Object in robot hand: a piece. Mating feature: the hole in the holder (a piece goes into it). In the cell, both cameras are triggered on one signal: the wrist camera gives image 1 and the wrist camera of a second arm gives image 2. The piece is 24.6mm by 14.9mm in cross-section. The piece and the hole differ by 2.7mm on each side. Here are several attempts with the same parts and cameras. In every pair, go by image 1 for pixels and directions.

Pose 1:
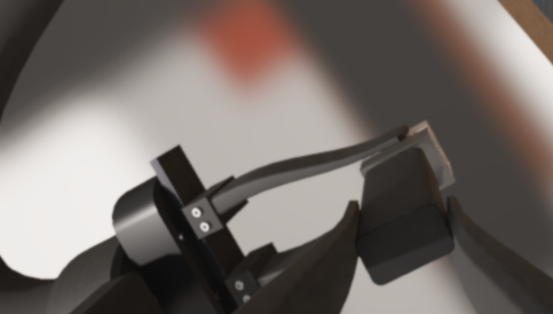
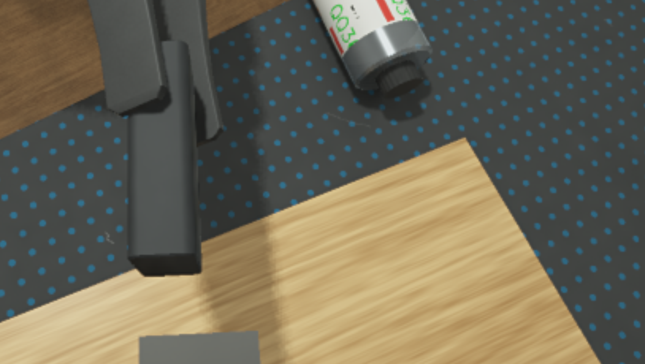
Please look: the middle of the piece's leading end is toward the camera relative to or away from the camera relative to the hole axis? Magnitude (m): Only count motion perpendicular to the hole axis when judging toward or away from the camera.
Toward, 0.0059 m
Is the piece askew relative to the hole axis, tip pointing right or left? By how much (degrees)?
Left, 2°
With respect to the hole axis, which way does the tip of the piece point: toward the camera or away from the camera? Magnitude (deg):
Away, 1°
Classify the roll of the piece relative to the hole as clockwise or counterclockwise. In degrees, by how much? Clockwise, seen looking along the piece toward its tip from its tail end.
Clockwise, 2°
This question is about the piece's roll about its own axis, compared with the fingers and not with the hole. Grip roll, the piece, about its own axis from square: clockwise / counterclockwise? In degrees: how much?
Counterclockwise, 24°
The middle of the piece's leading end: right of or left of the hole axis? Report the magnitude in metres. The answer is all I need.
Left, 0.0029 m

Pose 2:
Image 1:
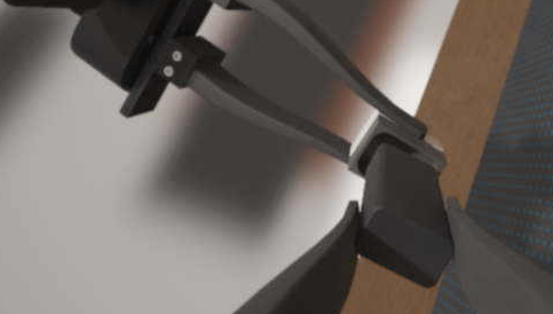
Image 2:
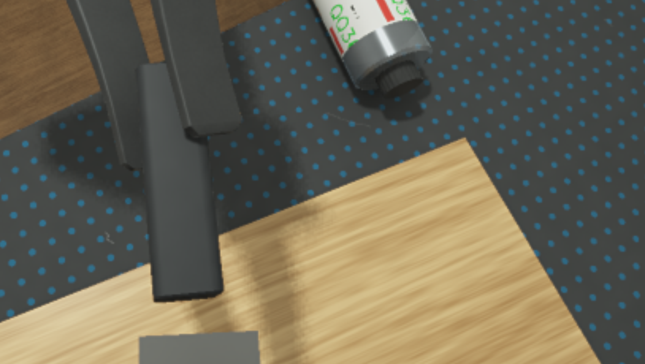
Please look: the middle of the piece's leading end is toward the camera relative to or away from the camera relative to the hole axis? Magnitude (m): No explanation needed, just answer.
Toward, 0.0020 m
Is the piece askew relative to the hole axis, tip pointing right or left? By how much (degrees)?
Right, 1°
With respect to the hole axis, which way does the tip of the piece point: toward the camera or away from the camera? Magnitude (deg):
Away, 4°
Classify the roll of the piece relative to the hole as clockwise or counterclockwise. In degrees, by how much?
Counterclockwise, 5°
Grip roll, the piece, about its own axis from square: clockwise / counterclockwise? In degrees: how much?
Clockwise, 30°
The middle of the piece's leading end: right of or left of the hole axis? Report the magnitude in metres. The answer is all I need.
Right, 0.0014 m

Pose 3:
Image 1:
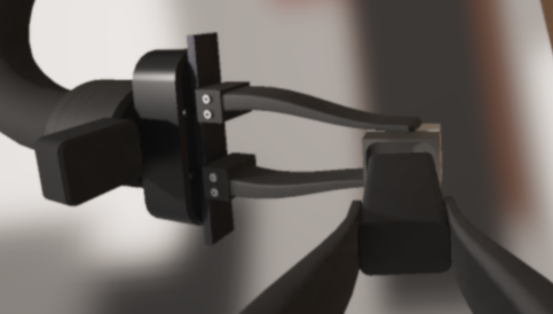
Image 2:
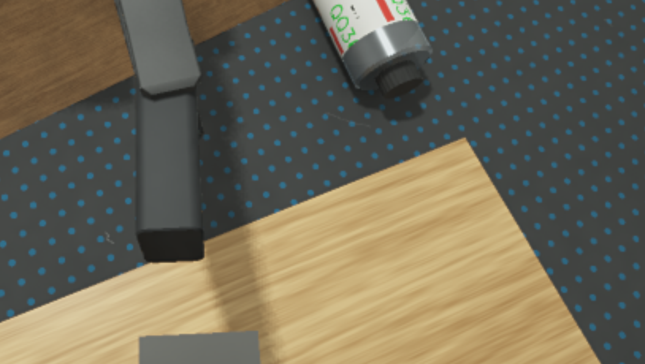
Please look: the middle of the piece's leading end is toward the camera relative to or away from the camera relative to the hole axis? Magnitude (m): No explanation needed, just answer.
Toward, 0.0061 m
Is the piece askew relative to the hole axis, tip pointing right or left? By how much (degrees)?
Left, 7°
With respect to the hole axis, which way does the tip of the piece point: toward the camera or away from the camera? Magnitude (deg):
Away, 2°
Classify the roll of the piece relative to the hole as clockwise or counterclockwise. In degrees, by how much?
0°
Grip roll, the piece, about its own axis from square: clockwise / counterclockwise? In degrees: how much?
0°
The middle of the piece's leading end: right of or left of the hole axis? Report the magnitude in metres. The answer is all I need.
Right, 0.0010 m

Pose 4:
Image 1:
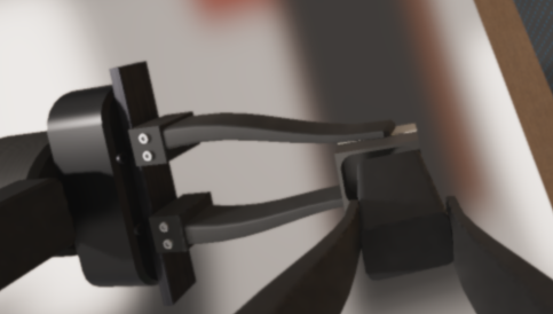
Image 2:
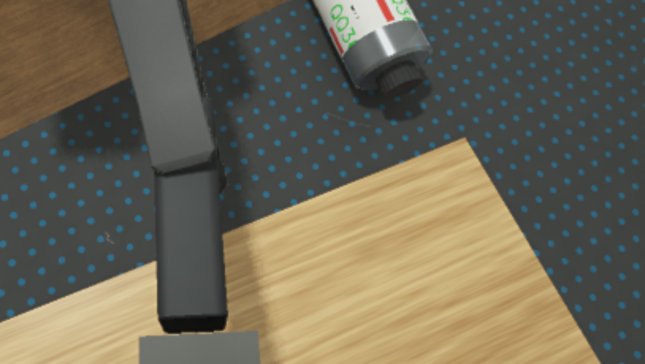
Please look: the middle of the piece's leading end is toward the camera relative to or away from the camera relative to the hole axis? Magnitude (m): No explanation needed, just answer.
Toward, 0.0019 m
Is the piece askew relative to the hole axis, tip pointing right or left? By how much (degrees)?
Left, 4°
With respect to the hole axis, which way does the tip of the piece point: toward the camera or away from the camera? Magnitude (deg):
Away, 1°
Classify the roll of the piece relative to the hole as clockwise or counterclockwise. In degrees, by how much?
Counterclockwise, 1°
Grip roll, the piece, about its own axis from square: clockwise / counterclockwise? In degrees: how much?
Counterclockwise, 8°
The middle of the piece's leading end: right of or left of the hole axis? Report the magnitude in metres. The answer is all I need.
Right, 0.0037 m
